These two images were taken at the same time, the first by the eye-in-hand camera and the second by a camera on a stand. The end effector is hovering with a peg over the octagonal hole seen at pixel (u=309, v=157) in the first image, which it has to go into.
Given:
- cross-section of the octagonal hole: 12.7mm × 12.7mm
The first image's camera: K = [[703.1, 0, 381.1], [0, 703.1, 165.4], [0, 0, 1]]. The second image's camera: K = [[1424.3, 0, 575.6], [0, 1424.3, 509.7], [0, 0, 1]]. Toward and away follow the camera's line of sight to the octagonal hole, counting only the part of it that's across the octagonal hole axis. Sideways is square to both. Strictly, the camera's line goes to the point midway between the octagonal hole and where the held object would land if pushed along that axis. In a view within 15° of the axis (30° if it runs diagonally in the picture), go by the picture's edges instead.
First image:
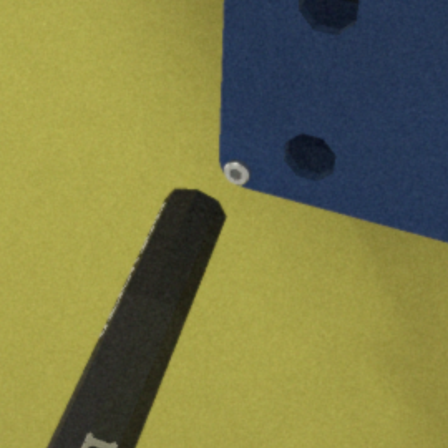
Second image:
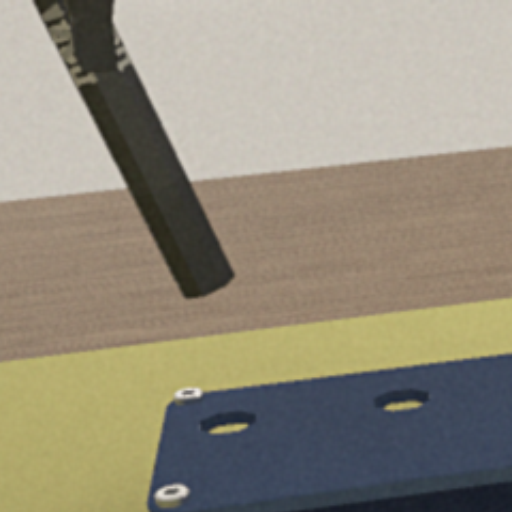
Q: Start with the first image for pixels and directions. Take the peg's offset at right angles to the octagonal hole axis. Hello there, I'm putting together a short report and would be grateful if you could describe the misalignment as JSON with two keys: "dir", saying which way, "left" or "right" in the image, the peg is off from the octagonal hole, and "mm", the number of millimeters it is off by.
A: {"dir": "left", "mm": 15.3}
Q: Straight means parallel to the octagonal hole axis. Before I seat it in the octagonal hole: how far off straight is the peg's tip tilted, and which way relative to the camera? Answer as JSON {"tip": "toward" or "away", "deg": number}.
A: {"tip": "toward", "deg": 12}
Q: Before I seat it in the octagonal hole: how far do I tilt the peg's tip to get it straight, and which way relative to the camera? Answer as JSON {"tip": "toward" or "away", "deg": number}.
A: {"tip": "away", "deg": 12}
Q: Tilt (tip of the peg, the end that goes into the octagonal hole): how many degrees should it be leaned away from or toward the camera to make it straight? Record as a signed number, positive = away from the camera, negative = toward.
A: 12°
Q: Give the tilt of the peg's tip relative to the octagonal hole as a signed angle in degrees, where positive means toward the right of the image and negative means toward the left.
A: -10°
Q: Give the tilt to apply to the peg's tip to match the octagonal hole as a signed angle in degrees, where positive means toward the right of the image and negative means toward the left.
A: +10°
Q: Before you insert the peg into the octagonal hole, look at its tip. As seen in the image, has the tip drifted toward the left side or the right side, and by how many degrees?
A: The left side, 10 degrees
